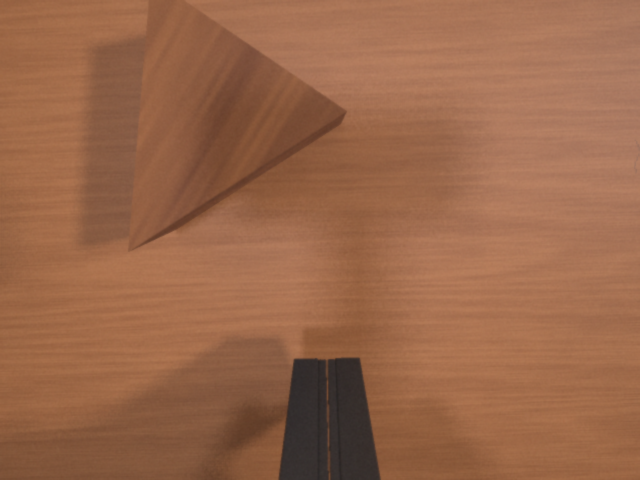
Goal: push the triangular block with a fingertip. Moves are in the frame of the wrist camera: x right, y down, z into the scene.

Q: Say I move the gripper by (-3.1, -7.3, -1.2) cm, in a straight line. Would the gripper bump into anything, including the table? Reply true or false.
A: true
